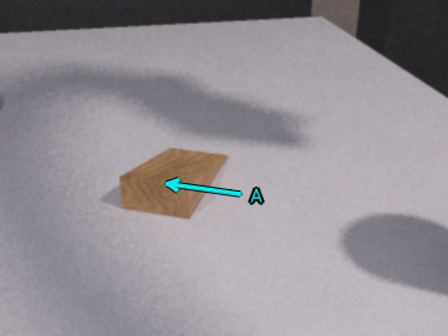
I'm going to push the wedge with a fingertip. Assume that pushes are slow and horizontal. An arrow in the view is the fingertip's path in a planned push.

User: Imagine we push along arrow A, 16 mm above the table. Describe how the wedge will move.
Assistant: It slides, and turns clockwise by about 25° (seen from above).

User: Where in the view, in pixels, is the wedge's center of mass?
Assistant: [172, 179]

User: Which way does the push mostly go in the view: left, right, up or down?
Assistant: left

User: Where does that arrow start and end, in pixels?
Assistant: From [239, 194] to [167, 183]
